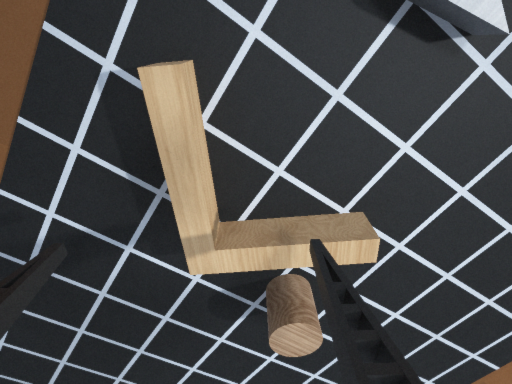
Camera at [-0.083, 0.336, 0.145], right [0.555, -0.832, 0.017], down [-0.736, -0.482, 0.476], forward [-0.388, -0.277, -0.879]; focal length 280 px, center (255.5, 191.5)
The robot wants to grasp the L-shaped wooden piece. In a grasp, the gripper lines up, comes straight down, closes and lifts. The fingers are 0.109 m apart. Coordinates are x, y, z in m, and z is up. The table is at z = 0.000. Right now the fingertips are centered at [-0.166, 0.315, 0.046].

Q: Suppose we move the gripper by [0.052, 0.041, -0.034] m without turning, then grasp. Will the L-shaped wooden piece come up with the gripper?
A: Yes.

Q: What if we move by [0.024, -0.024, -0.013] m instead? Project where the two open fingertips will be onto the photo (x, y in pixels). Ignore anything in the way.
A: [147, 218] and [374, 215]
